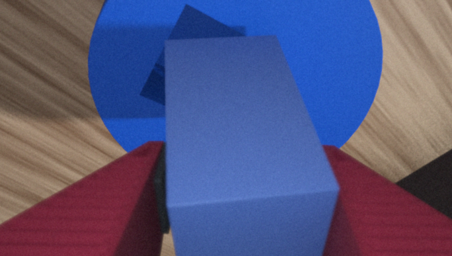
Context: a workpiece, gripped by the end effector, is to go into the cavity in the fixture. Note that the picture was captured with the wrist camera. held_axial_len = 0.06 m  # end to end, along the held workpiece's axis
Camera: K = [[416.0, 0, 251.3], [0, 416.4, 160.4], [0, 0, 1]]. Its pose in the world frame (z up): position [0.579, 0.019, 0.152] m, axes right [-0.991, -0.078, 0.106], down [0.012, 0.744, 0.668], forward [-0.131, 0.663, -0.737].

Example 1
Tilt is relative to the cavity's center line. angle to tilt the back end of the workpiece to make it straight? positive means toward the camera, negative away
+2.0°

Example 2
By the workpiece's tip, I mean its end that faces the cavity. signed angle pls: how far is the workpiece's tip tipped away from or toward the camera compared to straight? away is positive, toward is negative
-2.0°

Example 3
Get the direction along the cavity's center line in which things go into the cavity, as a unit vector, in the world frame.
[0.00, 0.00, -1.00]

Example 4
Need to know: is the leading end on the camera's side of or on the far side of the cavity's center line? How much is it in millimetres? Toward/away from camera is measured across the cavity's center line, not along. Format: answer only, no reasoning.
0 mm

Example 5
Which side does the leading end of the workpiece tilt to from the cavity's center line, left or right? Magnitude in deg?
Left, 2.8 degrees

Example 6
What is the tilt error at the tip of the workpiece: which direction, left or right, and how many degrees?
Left, 2.8°

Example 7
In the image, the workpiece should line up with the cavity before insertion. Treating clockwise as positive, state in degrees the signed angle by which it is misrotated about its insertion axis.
-30.6°

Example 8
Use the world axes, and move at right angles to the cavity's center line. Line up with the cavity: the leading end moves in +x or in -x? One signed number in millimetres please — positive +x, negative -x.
3

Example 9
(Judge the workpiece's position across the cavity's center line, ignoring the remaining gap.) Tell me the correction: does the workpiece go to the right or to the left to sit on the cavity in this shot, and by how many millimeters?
To the left, 3 millimeters

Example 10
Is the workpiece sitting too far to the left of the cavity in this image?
No

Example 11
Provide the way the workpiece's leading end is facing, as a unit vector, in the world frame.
[0.05, -0.03, -1.00]

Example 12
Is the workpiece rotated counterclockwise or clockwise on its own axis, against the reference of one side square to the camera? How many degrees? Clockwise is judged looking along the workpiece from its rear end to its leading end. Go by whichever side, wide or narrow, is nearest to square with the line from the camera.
Clockwise, 7.8 degrees
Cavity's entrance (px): x=211, y=76
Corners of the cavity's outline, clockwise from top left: x=186, y=3, x=284, y=56, x=230, y=133, x=139, y=95
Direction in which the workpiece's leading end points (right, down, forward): [-0.16, -0.69, 0.71]
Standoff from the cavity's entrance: 5 mm
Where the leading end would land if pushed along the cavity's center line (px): x=221, y=75
